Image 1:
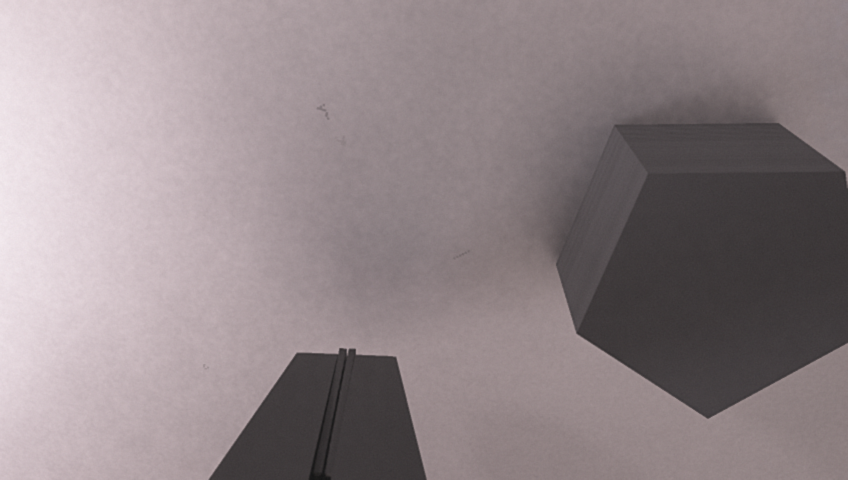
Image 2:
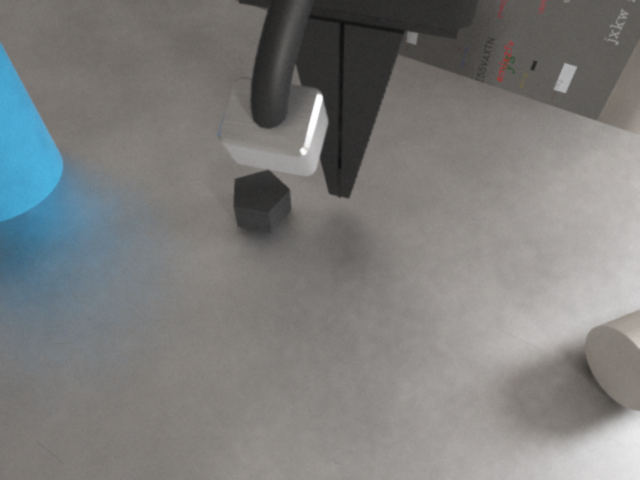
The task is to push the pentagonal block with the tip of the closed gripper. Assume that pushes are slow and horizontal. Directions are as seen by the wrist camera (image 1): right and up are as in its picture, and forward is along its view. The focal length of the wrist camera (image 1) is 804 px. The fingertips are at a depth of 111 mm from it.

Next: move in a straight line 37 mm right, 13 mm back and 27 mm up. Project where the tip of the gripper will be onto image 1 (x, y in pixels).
[646, 179]

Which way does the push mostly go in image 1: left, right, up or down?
right

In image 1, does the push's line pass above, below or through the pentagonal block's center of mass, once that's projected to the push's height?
Above it

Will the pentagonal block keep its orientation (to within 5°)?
No
